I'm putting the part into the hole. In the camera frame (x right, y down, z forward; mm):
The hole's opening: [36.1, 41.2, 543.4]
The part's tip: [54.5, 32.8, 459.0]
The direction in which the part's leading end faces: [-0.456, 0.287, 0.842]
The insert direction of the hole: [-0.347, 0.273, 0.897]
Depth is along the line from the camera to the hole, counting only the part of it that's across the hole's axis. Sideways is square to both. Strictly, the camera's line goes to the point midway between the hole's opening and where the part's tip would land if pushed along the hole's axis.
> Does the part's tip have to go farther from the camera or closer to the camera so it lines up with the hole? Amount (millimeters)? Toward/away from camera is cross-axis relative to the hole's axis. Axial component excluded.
Farther, 17.9 mm

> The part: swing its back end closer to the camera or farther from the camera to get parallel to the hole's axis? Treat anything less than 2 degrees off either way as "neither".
Closer

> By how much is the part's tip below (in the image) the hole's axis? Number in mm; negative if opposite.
9.3
